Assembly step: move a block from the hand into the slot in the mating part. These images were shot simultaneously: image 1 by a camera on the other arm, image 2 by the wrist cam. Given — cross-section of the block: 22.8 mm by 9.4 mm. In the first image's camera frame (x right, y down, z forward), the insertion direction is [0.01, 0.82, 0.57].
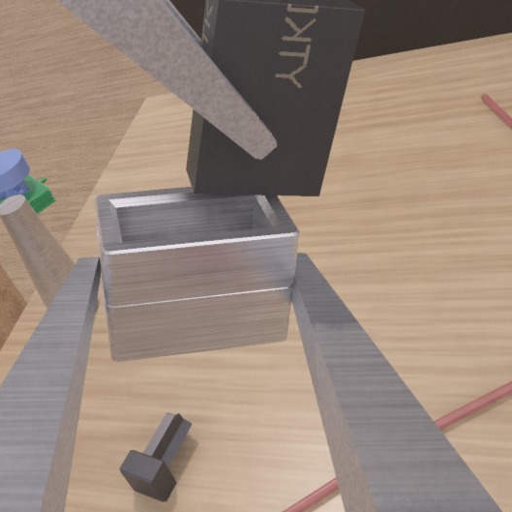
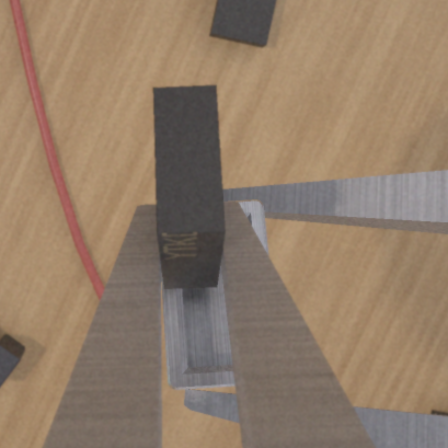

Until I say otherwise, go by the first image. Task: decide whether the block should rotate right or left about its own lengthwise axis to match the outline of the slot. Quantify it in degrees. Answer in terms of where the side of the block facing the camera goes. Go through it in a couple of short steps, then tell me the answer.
Across its leading end, its midline runs from (189, 181) to (311, 185)
Matched to the slot, that would run from (190, 182) to (310, 184)
So it's rolled about 2° left
Final answer: Right, 2°
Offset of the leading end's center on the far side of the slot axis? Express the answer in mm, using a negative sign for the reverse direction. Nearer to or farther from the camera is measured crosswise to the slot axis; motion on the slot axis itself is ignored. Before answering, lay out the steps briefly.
Leading end at (251, 183), slot at (192, 212)
Gap along the axis ≈ 2.3 mm
Pushed straight in, it lands at (250, 194)
Its miss has a component of 19.7 px to the far side
Scale that way ≈ 2.75 px/mm
Offset = 19.7 / 2.75 = 7.2 mm
Final answer: 7.2
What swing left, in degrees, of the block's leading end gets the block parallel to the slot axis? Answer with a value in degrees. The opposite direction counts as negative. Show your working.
Leading end at (251, 183)
30 mm back along its center line: (282, 11)
If it were straight, that would be at (262, 11)
The difference has a component of 20.5 px right
At about 6.46 px/mm, that's 20.5 / 6.46 = 3.2 mm
Its tail end leans asin(3.2 / 30) = 6° that way, so its leading end points left
Final answer: -6
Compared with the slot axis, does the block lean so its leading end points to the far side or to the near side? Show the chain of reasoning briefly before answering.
Leading end at (251, 183)
30 mm back along its center line: (282, 11)
If it were straight, that would be at (262, 11)
The difference has a component of 1.5 px to the far side
At about 1.64 px/mm, that's 1.5 / 1.64 = 0.9 mm
Its tail end leans asin(0.9 / 30) = 2° that way, so its leading end points to the near side
Final answer: Near side
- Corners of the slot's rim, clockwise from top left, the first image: (115, 202), (254, 189), (274, 223), (122, 238)
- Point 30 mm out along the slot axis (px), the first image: (193, 39)
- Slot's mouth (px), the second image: (217, 291)
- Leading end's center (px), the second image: (188, 227)
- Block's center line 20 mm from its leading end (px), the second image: (187, 187)
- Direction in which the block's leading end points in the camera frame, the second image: [0.04, 0.36, 0.93]
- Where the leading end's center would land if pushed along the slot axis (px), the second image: (187, 229)
